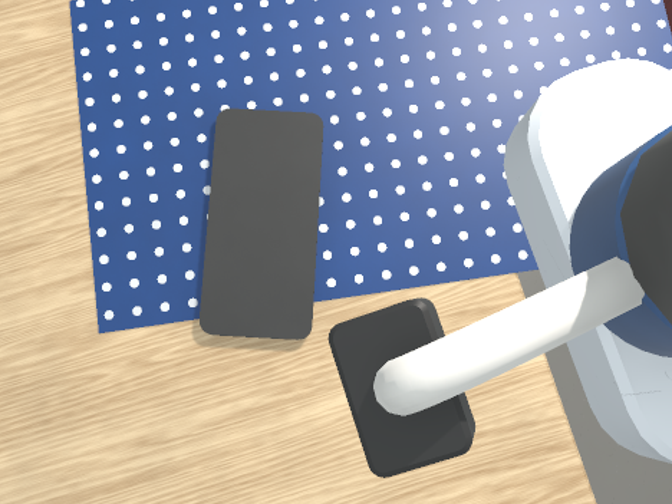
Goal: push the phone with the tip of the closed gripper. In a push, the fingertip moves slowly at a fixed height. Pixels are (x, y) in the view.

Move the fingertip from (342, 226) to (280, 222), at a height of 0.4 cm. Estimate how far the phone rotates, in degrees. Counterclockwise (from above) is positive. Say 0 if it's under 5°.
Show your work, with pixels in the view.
In the view, it goes mostly left.
The center of mass is at (263, 221).
The push's line passes through the center of mass.
Pushing left, through the center of mass, slides it with almost no turn.
Answer: 0
